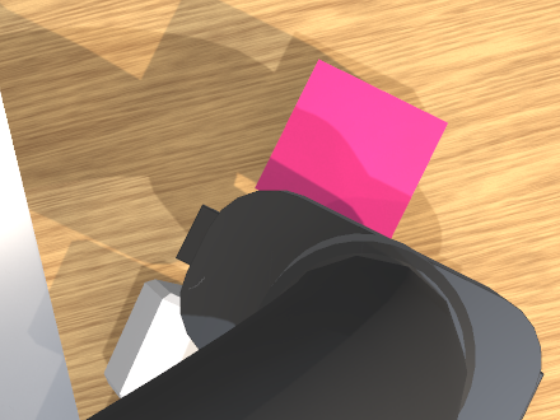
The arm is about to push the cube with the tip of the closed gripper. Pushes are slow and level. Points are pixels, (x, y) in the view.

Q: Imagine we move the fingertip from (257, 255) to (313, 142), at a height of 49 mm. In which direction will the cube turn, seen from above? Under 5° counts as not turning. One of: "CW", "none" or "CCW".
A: CW
